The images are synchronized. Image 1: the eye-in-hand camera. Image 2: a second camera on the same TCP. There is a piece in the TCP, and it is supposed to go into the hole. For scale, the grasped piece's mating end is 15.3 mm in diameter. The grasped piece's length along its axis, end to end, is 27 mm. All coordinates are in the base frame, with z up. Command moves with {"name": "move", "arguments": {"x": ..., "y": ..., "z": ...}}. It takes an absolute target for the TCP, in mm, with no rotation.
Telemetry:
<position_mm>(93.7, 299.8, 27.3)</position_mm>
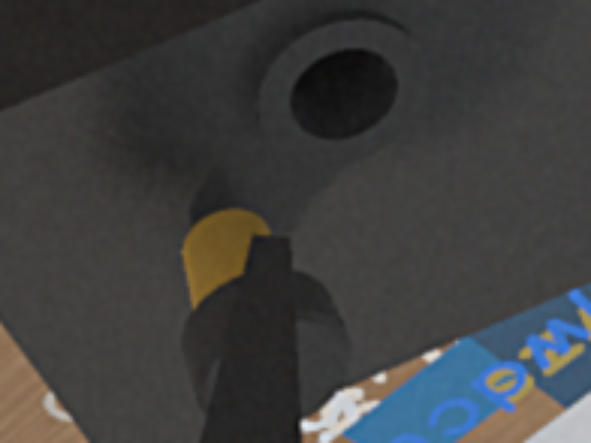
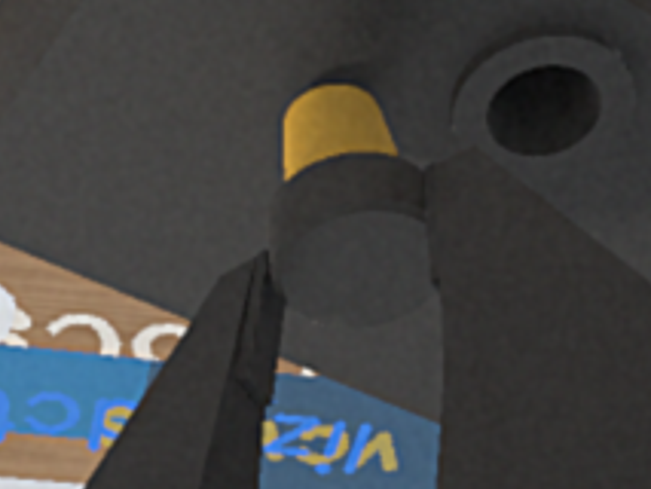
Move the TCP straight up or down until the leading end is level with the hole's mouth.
{"name": "move", "arguments": {"x": 93.7, "y": 299.8, "z": 25.4}}
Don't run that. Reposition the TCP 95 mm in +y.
{"name": "move", "arguments": {"x": 93.7, "y": 394.8, "z": 27.3}}
